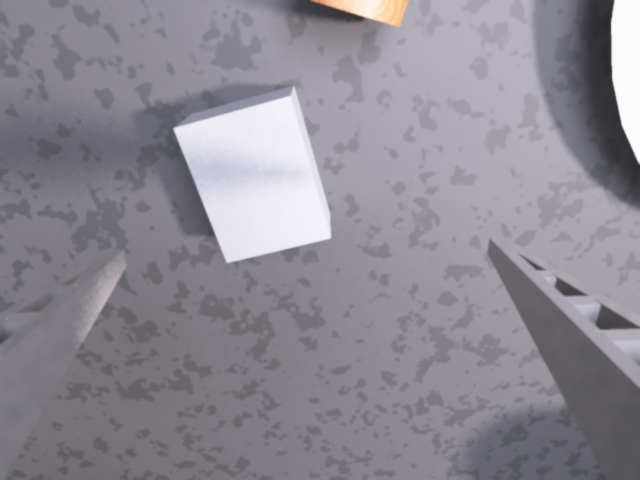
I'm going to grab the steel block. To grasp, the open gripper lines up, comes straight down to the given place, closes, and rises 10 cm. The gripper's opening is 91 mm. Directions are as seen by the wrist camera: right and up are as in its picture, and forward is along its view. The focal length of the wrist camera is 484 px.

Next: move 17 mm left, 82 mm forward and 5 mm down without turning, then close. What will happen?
The fingers miss it, and close on air.

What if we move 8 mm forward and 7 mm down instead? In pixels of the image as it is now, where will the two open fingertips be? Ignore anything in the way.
(136, 283) and (478, 272)
